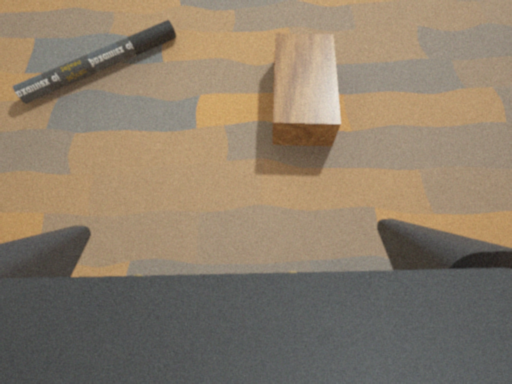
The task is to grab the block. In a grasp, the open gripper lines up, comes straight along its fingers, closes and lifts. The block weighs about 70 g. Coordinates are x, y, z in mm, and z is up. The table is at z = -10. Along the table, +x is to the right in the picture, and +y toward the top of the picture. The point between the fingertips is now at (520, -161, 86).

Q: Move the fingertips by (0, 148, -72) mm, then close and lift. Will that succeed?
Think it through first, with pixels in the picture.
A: Open fingertips: (176, 76) and (316, 72)
Their height above the table: 24 mm
Way in: a finger hits the block at (324, 77).
Answer: No.

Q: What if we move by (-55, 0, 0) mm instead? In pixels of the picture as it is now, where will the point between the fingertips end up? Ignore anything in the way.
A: (88, 229)

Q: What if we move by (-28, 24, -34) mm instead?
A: (184, 204)
